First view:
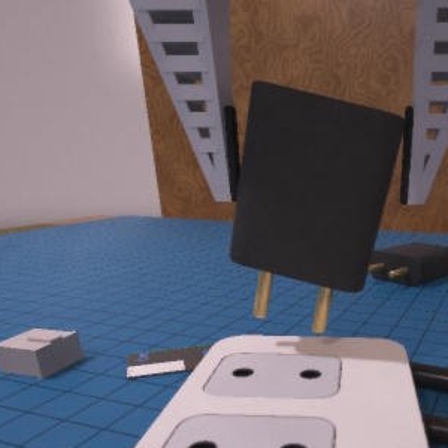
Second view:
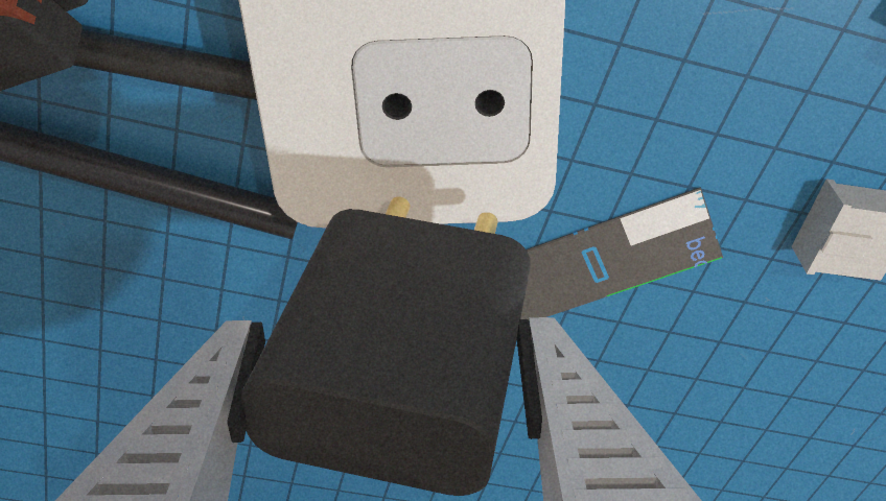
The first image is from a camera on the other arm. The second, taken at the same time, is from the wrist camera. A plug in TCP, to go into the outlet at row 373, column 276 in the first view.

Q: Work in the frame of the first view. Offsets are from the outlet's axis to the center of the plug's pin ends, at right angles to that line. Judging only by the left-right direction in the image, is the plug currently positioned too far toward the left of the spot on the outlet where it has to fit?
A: No
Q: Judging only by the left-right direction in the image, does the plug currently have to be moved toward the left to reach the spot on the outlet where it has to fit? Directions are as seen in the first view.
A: Yes
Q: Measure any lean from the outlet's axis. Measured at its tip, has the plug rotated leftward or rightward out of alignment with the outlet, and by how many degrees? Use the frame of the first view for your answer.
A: Leftward, 12°
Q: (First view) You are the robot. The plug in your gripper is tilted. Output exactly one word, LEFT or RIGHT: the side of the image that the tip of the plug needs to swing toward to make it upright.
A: RIGHT
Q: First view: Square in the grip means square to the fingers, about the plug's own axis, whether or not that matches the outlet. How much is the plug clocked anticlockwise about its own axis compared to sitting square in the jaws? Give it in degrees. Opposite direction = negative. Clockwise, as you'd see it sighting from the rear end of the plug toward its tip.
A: -4
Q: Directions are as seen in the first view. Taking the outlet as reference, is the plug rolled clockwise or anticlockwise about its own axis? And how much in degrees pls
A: 6° clockwise
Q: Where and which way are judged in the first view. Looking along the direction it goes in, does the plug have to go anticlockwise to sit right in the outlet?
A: Yes
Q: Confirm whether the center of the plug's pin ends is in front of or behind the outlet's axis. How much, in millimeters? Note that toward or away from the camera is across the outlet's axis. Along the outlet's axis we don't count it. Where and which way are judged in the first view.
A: 21 mm behind
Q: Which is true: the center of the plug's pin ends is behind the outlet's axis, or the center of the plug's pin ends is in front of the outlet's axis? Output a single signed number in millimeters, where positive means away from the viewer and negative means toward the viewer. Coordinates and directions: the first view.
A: 21
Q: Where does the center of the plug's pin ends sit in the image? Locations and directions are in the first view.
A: (288, 323)
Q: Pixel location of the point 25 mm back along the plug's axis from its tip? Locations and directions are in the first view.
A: (303, 244)
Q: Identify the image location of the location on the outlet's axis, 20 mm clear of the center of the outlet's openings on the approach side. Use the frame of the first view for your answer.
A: (273, 304)
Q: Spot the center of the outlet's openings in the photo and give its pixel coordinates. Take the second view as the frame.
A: (443, 104)
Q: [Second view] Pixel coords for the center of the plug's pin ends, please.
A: (444, 211)
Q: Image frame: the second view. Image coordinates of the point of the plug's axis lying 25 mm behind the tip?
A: (417, 286)
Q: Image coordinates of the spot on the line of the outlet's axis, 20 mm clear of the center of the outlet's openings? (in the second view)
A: (444, 155)
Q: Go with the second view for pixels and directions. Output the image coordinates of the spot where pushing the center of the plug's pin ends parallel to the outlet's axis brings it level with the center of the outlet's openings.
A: (443, 192)
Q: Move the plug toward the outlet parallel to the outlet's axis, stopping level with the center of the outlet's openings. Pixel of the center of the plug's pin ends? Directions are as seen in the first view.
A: (289, 345)
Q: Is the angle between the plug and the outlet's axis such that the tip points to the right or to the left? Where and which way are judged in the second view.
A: right
